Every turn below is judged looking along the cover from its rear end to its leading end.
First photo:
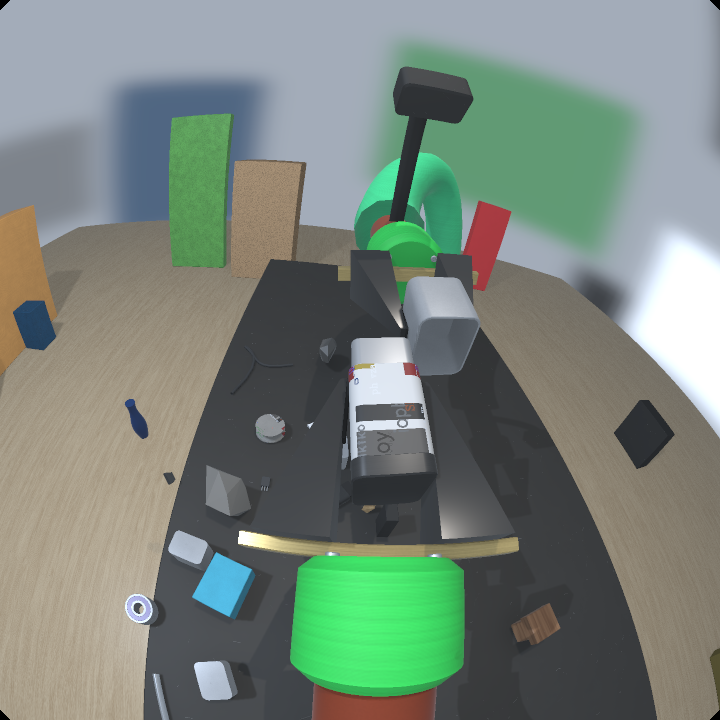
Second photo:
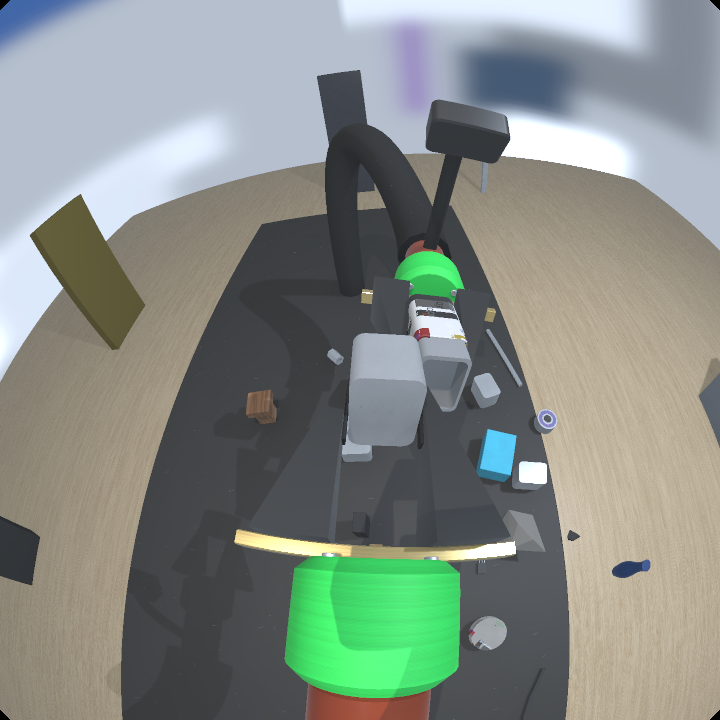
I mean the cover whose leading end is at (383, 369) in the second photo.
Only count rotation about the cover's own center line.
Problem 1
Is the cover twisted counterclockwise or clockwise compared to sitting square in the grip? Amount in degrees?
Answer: 0°
